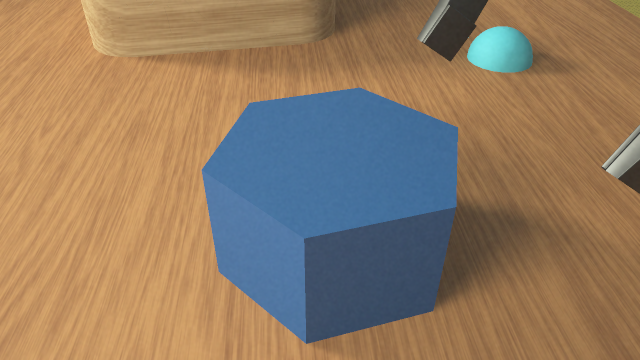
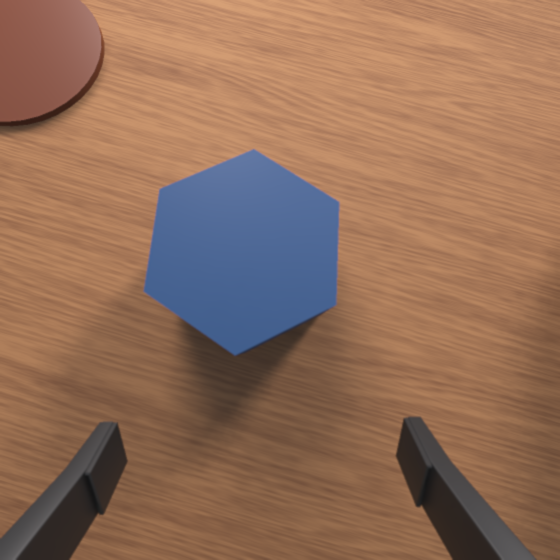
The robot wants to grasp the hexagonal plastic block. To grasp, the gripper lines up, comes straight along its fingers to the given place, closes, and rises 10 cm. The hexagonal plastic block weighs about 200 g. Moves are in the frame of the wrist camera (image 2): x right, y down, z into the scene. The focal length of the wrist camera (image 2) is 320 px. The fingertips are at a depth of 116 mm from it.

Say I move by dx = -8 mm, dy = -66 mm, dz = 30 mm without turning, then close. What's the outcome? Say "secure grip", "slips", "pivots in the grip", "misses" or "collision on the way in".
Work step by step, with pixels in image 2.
Open fingertips: (138, 261) and (358, 261)
Their height above the table: 28 mm
Way in: clear.
The fingers overlap it by 28 mm from their tips.
Width at the pads: 76 mm
Once gripped, the pads press on it head-on.
Weight: about 200 g
Center of mass: (249, 259)
The pads can hold that.
Answer: secure grip

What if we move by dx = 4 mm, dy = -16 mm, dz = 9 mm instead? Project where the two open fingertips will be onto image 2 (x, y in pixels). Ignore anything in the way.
(146, 388) and (401, 384)
